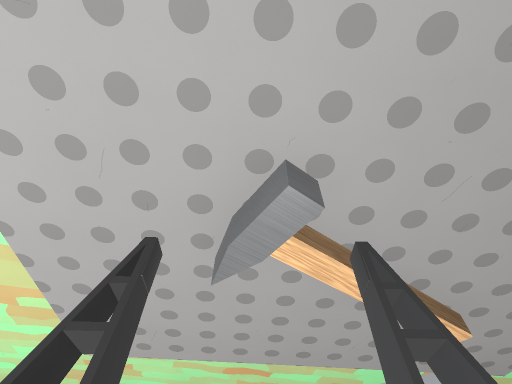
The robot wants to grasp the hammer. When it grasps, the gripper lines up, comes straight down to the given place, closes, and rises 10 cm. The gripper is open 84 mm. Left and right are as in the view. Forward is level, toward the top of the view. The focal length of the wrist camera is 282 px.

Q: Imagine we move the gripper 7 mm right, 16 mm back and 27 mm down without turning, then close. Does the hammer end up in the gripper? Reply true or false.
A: true
